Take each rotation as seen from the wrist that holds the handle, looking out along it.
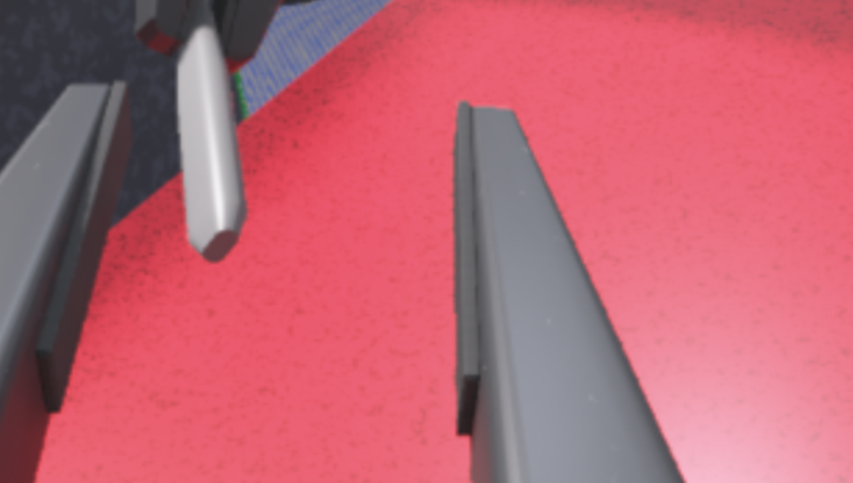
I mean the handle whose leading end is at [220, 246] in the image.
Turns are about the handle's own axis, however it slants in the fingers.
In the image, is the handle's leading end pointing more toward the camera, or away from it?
toward
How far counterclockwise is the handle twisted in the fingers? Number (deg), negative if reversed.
10
